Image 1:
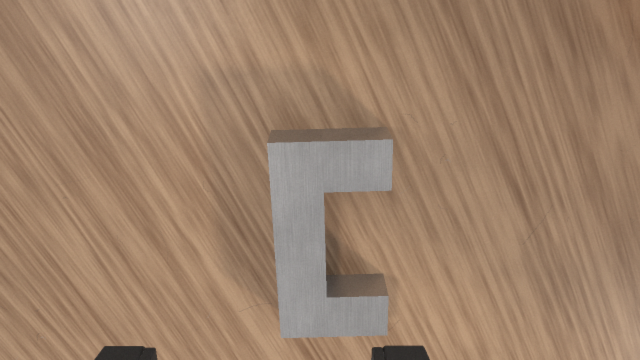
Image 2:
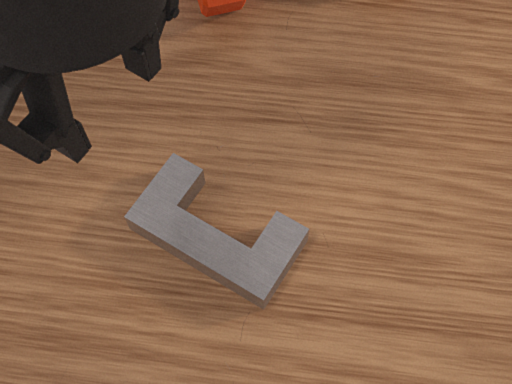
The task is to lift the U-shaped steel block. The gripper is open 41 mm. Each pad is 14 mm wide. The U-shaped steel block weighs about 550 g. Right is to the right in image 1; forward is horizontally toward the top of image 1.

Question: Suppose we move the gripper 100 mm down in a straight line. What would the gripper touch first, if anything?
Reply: Nothing
